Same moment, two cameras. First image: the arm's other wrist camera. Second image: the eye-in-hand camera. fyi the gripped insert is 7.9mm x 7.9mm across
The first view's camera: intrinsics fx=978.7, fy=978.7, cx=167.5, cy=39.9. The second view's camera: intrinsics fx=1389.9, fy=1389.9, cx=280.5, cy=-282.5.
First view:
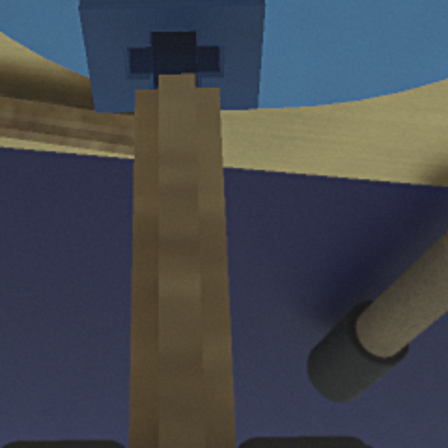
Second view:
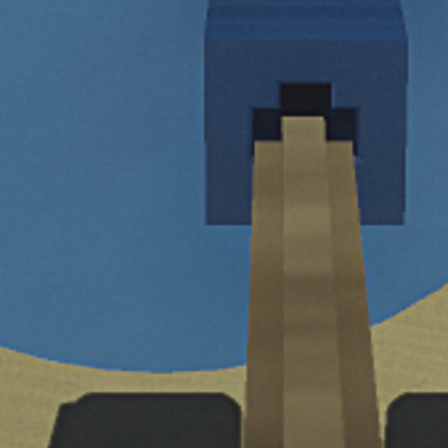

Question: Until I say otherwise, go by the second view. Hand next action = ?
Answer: It's lined up and straight, so slide it straight in.
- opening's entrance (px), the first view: (174, 62)
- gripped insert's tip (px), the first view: (177, 98)
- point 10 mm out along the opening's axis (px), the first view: (175, 150)
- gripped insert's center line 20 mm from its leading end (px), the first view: (180, 297)
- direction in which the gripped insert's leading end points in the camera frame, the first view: [-0.01, -0.79, 0.61]
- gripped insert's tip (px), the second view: (303, 160)
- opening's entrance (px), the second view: (305, 134)
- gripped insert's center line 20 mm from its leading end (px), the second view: (307, 314)
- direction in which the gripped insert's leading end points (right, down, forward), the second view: [0.00, -0.21, 0.98]
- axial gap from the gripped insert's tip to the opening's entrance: 4.3 mm
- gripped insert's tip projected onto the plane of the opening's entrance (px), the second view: (302, 134)
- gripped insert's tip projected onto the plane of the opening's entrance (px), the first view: (177, 62)
